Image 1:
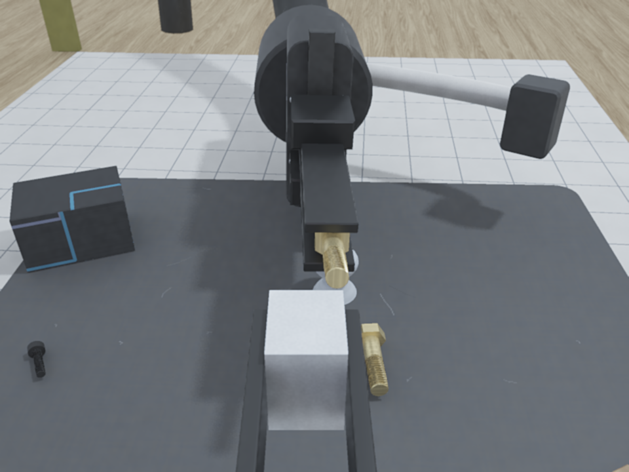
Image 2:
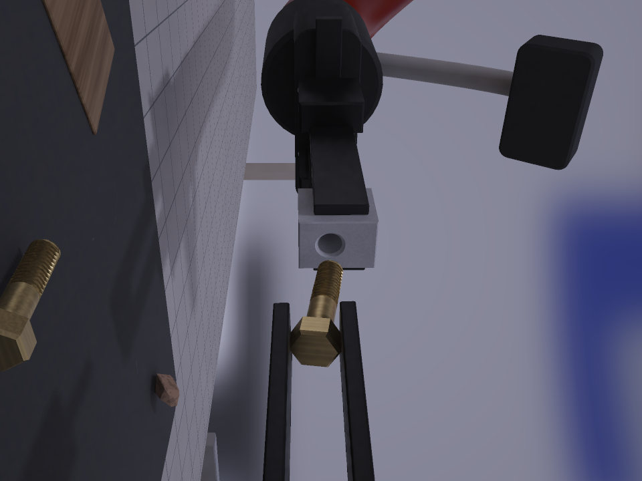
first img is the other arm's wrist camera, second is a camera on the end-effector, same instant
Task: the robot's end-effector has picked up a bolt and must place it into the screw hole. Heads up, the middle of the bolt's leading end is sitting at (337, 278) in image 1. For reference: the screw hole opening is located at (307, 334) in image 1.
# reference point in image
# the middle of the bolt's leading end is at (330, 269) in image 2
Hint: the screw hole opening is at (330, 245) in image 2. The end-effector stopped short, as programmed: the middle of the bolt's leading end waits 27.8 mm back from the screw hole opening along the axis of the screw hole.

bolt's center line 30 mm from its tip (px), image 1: (332, 240)
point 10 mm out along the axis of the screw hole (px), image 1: (307, 311)
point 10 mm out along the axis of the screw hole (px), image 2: (331, 261)
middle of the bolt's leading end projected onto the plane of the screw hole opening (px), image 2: (326, 221)
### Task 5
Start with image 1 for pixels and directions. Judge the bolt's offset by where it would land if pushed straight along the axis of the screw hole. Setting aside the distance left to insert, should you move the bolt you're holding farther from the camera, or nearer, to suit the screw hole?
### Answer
Nearer
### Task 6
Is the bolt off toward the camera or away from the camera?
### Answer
away from the camera
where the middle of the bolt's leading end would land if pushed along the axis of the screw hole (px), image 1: (341, 338)
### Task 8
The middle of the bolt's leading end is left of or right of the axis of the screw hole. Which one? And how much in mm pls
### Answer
right, 9.6 mm
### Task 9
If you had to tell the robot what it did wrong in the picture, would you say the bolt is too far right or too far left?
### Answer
I'd say it's too far right.
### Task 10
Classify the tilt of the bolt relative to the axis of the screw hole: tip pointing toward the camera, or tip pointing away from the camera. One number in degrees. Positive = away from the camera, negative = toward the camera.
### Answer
-10
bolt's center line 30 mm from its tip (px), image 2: (316, 337)
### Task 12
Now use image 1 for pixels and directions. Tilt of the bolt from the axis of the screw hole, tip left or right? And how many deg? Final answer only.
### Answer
right, 1°
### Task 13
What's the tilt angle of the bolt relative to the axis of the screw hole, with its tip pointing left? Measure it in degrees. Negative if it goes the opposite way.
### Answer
-1
